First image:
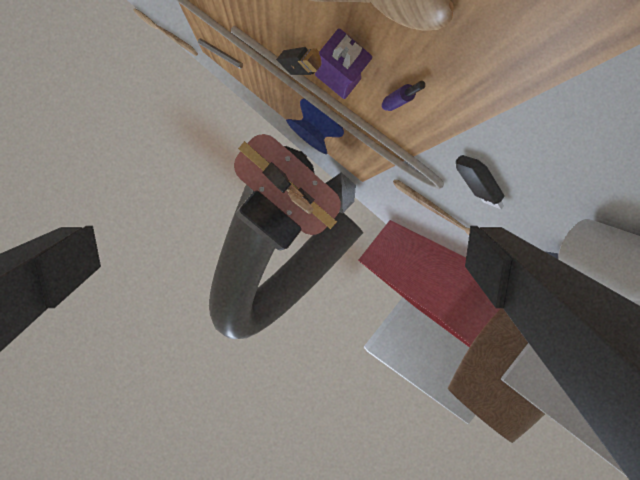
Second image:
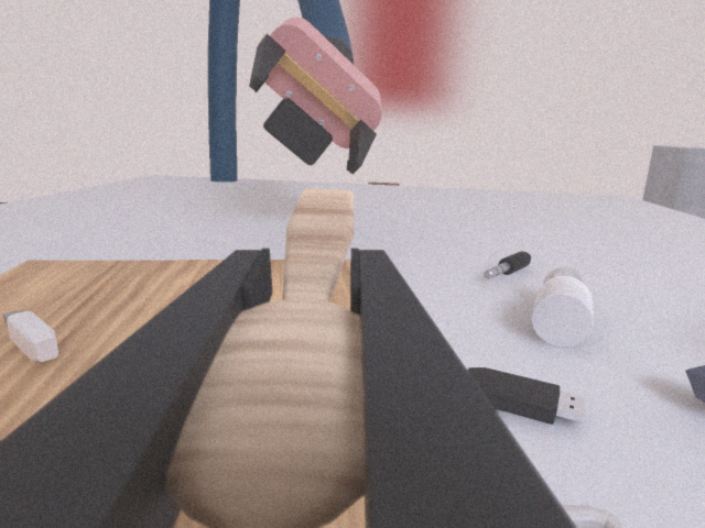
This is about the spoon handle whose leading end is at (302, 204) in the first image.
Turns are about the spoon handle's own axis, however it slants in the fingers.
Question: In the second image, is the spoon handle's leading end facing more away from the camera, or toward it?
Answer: Away
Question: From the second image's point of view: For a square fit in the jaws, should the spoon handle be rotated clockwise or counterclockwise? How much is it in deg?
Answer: 3 degrees counterclockwise
